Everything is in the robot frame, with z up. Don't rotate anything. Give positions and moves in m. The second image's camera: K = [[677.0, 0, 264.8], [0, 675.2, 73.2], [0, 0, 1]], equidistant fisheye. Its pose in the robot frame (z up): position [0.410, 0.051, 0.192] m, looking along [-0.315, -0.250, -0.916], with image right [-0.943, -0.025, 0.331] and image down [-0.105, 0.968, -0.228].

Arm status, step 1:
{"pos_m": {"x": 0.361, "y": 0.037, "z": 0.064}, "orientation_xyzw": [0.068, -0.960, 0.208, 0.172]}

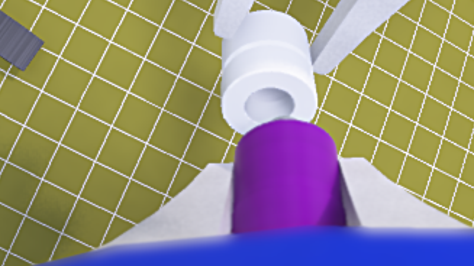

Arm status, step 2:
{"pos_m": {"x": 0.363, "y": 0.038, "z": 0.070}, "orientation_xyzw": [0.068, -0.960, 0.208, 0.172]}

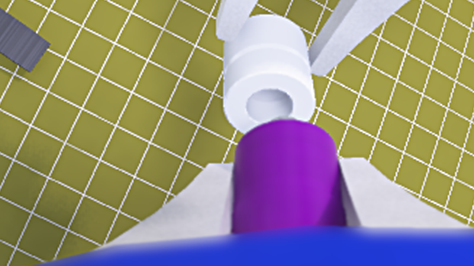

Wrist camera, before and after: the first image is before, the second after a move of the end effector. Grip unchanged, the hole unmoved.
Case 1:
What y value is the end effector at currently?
0.038
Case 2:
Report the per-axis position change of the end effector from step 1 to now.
{"x": 0.002, "y": 0.001, "z": 0.006}
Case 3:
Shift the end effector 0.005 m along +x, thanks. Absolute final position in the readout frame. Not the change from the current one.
{"x": 0.368, "y": 0.038, "z": 0.070}
